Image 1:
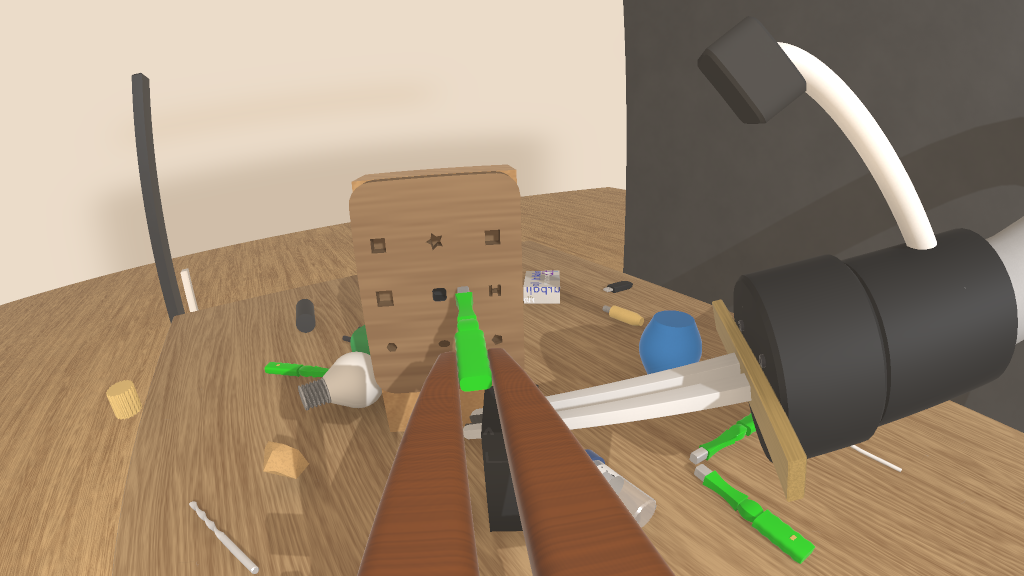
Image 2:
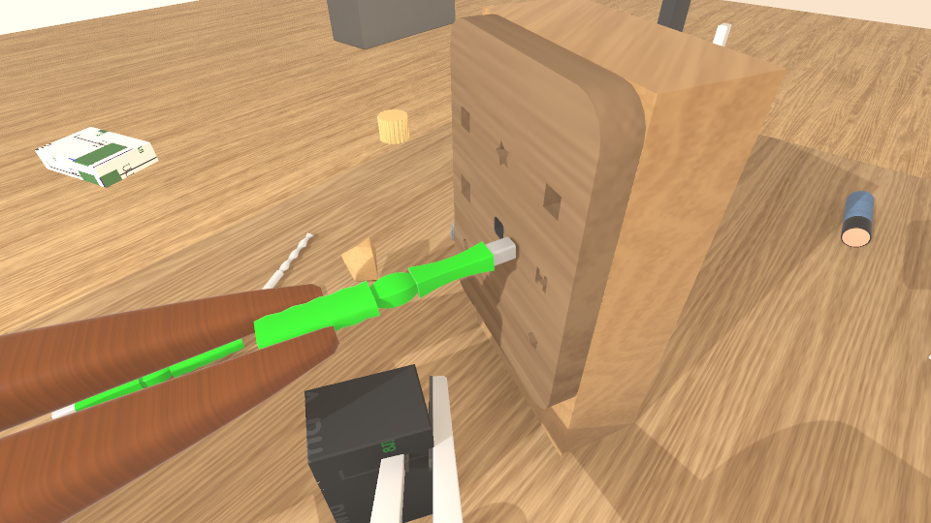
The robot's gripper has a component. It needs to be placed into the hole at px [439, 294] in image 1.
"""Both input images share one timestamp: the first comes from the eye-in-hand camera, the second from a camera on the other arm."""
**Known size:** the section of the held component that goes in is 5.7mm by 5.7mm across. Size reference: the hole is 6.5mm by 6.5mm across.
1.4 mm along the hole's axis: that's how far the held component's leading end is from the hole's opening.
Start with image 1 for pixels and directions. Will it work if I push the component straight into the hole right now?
No. Tilt the component's back end 4° to the near side, pivoting on its tip. Shift the component 11.5 mm left and 2.0 mm to the far side. Then push it straight in.
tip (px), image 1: (463, 291)
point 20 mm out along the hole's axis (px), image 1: (438, 310)
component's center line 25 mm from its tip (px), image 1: (466, 315)
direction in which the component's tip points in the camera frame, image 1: [-0.15, -0.40, 0.91]
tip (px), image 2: (511, 247)
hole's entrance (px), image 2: (498, 228)
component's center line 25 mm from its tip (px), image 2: (436, 274)
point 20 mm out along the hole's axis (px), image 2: (441, 244)
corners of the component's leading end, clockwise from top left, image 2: (507, 235), (516, 245), (516, 259), (507, 249)
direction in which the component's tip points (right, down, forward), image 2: [0.90, -0.33, 0.27]
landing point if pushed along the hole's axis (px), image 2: (515, 246)
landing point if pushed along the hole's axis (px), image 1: (463, 290)
